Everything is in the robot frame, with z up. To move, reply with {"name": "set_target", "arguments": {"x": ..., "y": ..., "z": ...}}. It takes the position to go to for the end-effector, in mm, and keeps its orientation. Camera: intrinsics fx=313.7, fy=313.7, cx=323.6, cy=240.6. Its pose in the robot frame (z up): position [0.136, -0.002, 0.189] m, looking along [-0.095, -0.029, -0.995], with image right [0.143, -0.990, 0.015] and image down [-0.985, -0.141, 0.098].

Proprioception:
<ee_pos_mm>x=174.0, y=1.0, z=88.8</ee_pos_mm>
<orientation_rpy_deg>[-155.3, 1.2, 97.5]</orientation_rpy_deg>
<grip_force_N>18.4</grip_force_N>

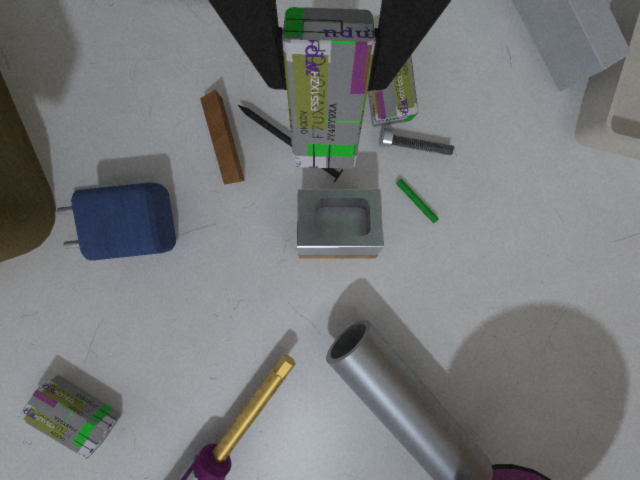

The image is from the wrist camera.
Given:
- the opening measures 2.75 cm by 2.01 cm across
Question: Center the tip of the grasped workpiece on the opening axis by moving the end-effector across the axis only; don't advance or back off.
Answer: {"name": "set_target", "arguments": {"x": 164.6, "y": -10.2, "z": 92.9}}
